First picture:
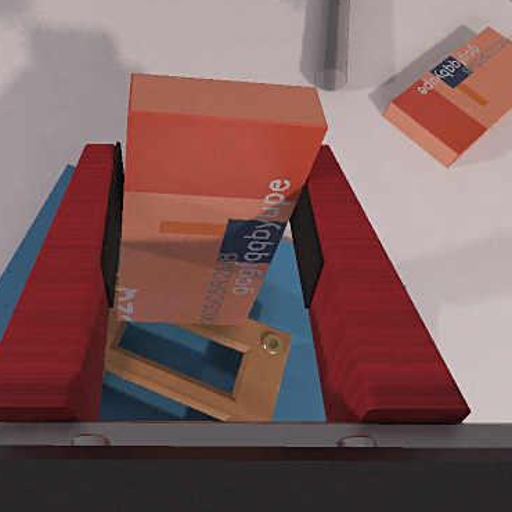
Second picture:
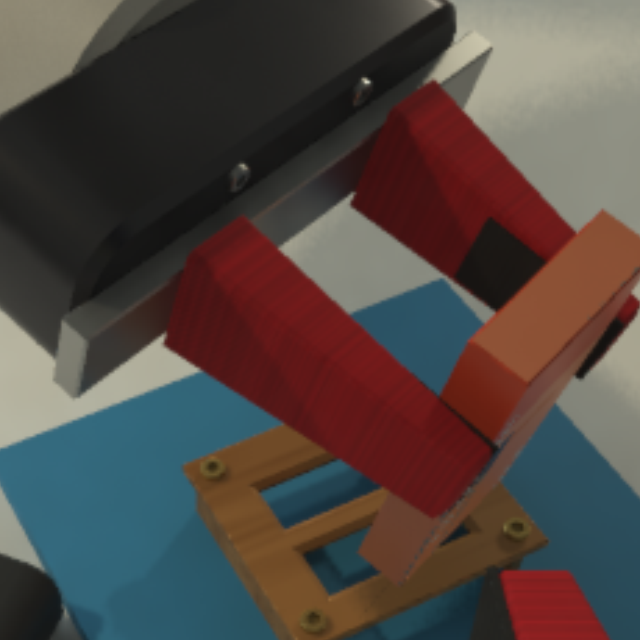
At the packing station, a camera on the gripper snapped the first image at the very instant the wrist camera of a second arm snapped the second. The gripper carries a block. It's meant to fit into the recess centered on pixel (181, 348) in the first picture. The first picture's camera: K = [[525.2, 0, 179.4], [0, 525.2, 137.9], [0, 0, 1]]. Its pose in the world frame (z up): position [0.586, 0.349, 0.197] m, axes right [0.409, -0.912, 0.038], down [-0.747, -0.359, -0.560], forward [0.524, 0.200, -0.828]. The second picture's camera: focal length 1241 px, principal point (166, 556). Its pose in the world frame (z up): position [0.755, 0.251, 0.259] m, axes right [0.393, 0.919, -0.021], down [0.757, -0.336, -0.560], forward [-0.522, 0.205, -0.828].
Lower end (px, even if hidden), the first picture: (180, 305)
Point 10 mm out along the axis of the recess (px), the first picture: (182, 340)
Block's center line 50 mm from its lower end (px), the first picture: (204, 200)
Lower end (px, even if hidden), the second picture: (430, 515)
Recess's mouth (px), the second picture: (387, 540)
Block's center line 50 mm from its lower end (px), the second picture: (504, 395)
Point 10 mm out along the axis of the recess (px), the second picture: (393, 514)
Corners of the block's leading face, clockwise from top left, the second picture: (461, 448), (499, 479), (398, 586), (359, 553)
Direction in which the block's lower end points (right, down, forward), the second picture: [-0.07, 0.40, 0.91]
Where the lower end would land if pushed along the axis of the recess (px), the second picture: (419, 558)
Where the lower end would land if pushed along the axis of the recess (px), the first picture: (178, 320)
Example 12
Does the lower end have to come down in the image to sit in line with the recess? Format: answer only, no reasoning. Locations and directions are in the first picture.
Yes
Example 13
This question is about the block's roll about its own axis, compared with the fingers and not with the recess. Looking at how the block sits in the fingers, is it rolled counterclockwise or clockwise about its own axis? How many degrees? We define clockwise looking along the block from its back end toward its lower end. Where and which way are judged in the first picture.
Counterclockwise, 1°
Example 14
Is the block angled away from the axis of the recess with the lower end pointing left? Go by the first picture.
Yes
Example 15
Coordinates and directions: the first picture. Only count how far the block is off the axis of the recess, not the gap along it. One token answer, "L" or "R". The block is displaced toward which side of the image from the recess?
L
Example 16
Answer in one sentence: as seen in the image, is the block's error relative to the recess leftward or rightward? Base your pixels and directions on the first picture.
Its error is leftward.
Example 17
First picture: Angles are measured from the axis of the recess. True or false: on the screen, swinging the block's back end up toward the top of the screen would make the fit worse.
True
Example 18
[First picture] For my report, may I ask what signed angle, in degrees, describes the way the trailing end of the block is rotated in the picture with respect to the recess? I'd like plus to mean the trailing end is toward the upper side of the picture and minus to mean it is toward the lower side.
+11°
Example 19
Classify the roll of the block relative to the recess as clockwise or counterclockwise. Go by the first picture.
Counterclockwise
